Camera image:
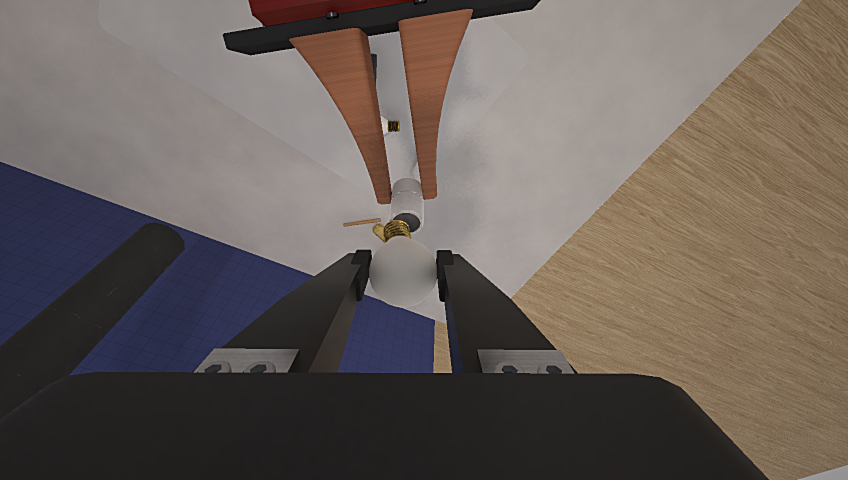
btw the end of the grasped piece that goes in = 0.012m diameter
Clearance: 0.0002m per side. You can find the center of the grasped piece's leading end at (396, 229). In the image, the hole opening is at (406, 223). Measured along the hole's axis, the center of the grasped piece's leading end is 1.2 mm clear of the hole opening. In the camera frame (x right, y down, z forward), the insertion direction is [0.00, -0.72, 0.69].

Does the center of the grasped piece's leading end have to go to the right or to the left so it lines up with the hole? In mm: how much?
4.3 mm right
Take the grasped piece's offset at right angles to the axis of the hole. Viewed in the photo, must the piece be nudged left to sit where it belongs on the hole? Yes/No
No
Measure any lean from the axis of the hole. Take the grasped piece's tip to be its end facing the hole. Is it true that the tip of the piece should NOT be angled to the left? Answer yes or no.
yes
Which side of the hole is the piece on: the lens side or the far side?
the far side
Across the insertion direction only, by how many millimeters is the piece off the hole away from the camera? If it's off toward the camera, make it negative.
+3.1 mm
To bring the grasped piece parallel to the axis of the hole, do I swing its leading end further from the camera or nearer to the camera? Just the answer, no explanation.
Nearer
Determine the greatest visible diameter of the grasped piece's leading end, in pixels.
26
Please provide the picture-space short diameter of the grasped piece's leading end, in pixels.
20
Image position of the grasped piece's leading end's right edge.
(408, 229)
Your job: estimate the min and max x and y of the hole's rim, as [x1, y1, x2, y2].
[392, 212, 420, 233]
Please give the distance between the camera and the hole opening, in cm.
15.6 cm
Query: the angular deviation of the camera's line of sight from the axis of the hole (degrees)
44
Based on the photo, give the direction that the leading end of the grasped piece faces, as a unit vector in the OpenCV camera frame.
[-0.16, -0.63, 0.76]
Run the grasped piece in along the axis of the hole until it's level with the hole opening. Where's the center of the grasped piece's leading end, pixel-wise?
(396, 227)
